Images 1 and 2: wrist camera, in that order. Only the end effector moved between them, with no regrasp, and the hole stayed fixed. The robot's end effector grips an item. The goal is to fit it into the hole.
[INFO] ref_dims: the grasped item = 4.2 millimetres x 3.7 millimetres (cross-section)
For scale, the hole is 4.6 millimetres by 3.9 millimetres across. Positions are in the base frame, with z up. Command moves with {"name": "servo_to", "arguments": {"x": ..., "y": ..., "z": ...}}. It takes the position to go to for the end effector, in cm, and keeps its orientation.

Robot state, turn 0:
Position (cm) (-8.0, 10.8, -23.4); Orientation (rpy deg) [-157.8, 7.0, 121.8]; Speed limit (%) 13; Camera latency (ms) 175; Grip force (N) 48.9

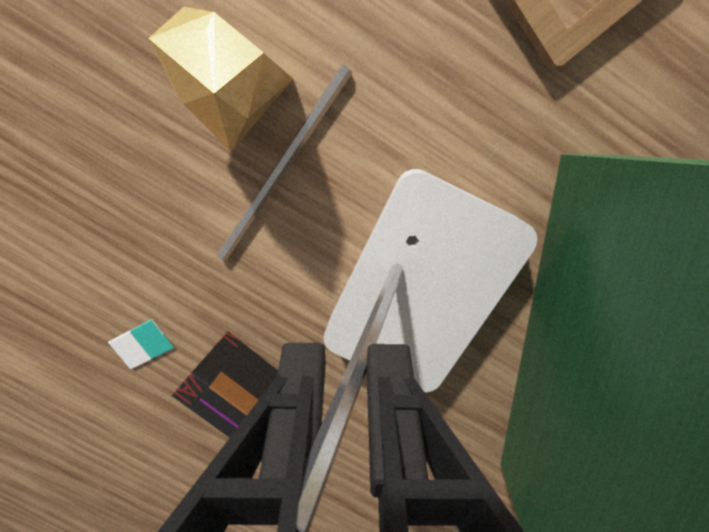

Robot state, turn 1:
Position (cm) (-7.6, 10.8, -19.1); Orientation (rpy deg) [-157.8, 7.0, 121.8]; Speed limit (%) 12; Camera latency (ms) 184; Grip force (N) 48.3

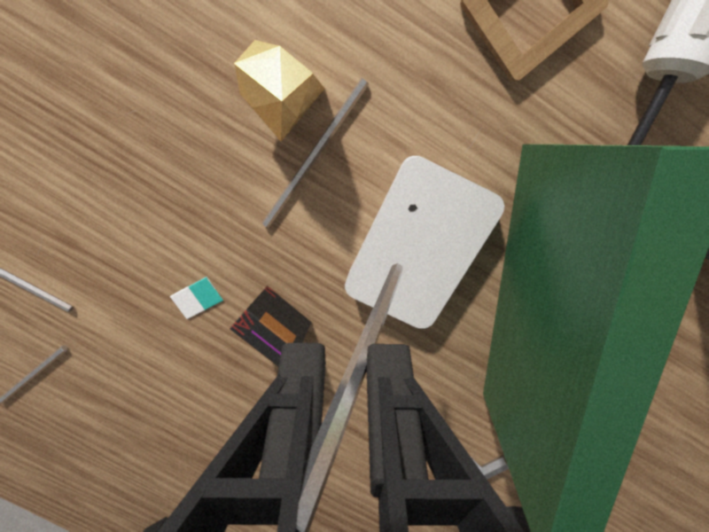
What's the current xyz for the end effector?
(-7.6, 10.8, -19.1)
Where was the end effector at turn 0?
(-8.0, 10.8, -23.4)
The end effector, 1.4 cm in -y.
{"name": "servo_to", "arguments": {"x": -7.6, "y": 9.4, "z": -19.1}}
